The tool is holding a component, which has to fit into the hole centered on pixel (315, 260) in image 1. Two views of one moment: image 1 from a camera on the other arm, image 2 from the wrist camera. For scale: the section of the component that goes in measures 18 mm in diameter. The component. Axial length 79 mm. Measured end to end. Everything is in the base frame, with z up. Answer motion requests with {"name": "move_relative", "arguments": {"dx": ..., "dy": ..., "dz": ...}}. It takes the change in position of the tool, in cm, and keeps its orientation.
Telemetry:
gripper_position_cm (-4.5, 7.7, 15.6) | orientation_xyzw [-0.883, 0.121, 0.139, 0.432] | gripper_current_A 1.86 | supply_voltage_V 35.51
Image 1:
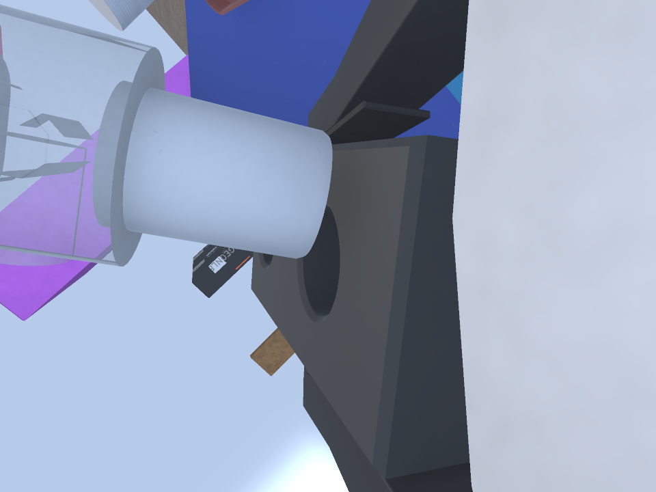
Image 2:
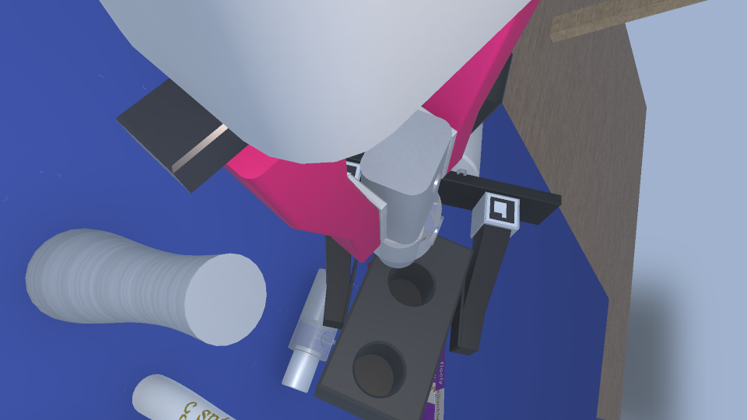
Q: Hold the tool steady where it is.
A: {"name": "move_relative", "arguments": {"dx": 0.0, "dy": 0.0, "dz": 0.0}}
